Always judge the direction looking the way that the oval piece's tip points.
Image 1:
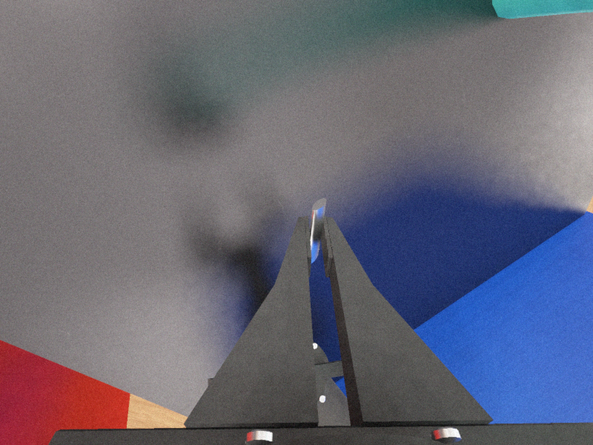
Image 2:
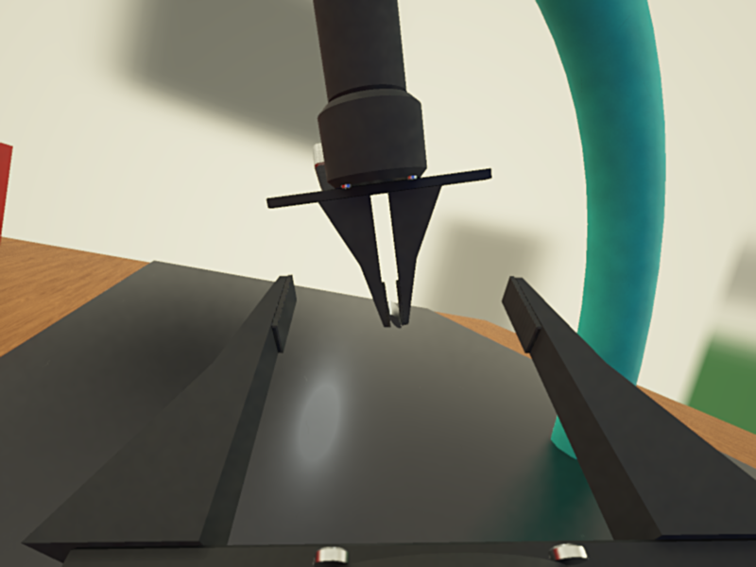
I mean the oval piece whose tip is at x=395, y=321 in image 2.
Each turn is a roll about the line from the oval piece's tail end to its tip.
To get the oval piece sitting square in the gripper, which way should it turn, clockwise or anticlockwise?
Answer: anticlockwise
